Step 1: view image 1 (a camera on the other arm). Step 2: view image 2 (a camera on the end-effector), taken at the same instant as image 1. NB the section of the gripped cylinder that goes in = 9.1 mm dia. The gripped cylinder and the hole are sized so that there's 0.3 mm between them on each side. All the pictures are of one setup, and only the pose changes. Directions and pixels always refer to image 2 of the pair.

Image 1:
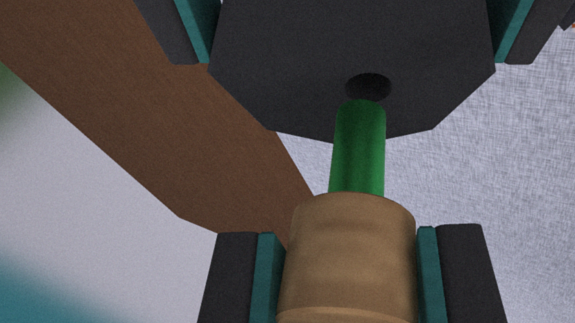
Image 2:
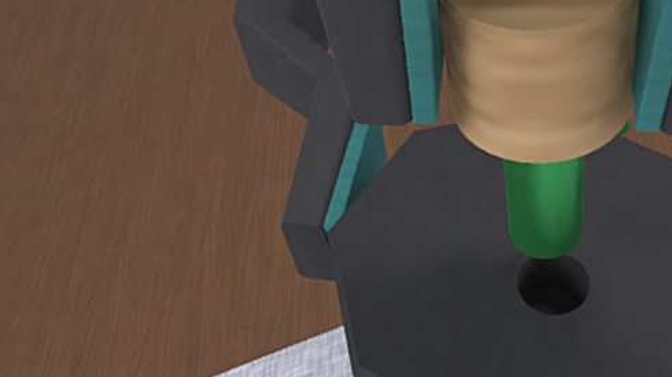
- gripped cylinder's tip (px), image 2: (546, 229)
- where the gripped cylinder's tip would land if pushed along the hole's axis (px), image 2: (542, 265)
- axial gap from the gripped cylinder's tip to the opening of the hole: 8 mm

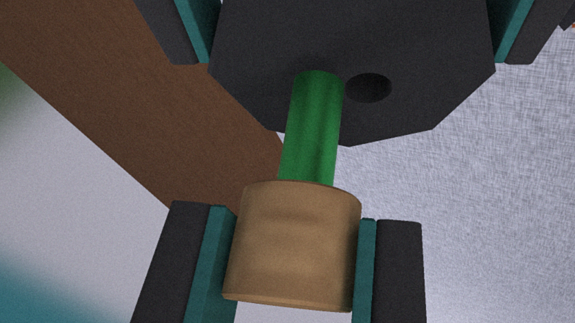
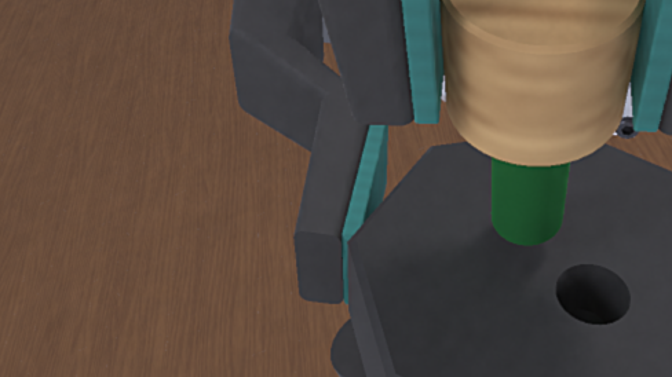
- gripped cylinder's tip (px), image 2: (527, 215)
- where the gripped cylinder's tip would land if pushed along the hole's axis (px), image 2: (521, 240)
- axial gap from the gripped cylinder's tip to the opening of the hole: 5 mm

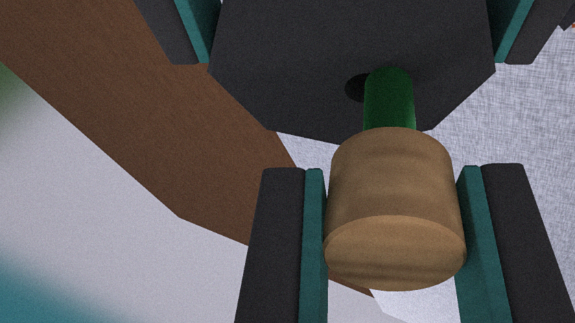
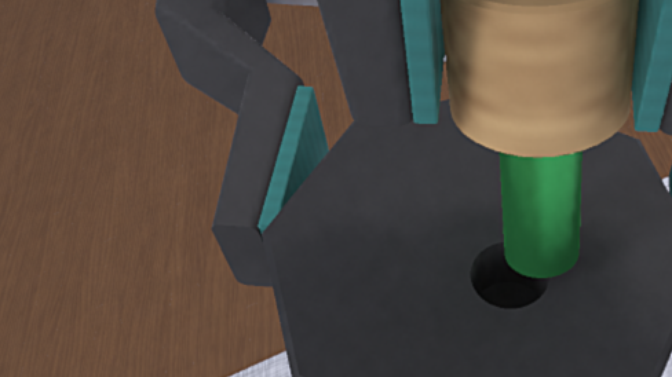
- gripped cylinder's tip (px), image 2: (541, 251)
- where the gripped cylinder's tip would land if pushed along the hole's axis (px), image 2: (541, 257)
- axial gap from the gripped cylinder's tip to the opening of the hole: 1 mm

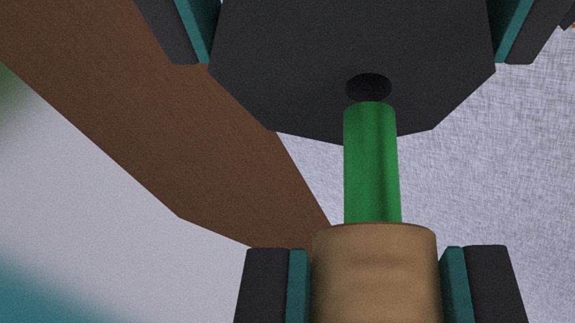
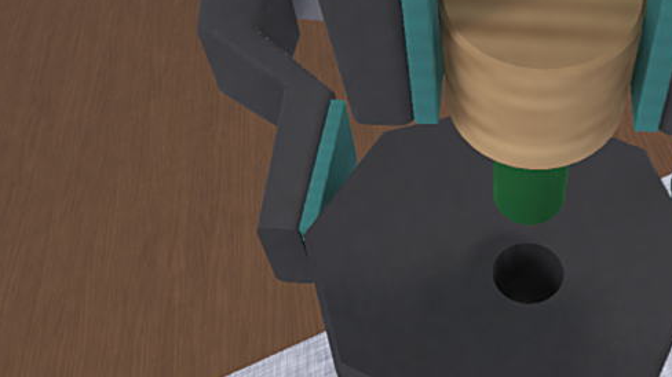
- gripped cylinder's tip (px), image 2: (529, 193)
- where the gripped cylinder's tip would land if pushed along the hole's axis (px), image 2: (526, 238)
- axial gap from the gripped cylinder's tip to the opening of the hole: 10 mm

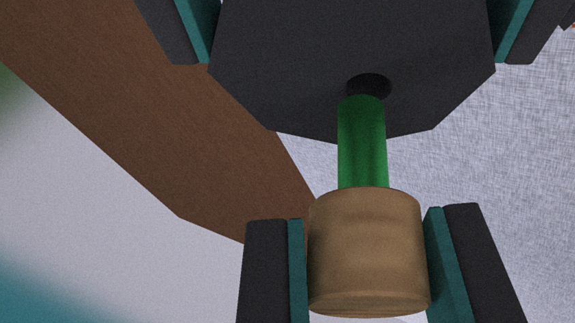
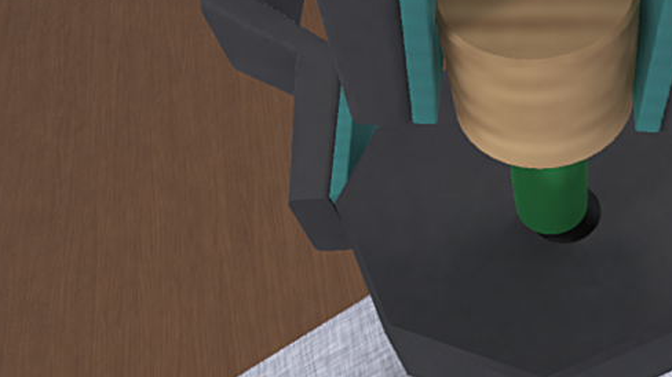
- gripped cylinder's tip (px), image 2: (551, 203)
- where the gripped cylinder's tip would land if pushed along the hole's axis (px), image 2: (552, 219)
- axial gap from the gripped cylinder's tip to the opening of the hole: 4 mm

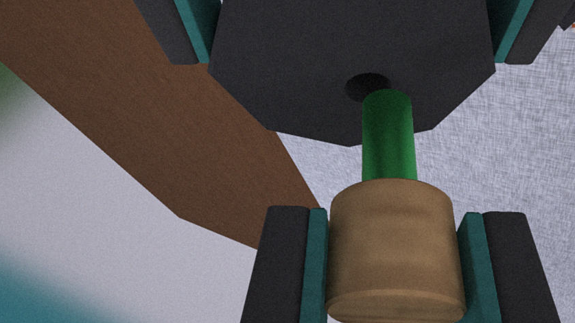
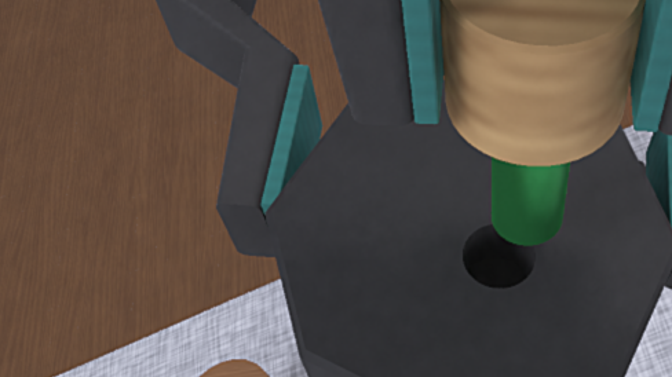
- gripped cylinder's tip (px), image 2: (527, 215)
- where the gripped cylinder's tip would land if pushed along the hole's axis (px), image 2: (523, 239)
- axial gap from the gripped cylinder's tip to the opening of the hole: 6 mm
